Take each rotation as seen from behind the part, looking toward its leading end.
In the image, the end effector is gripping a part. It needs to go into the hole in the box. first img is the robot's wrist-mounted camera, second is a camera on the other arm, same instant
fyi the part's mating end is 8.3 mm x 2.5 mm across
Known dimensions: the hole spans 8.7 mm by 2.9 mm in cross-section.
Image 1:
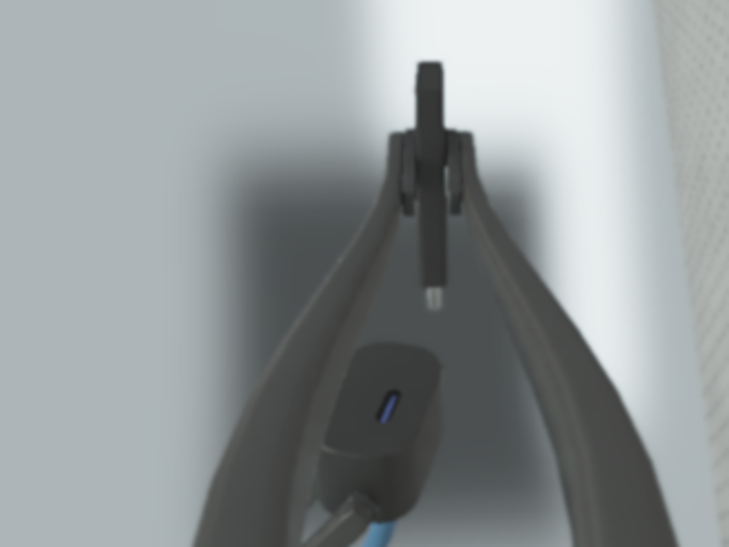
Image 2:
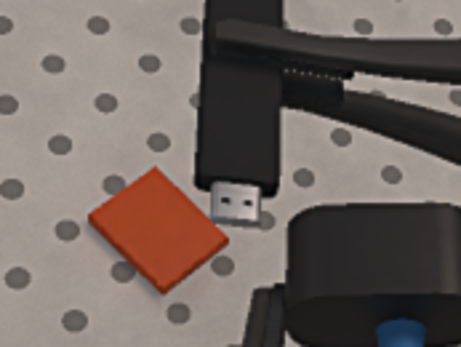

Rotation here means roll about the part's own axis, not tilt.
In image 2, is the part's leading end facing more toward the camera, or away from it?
Toward
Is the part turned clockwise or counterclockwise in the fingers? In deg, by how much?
Clockwise, 2°
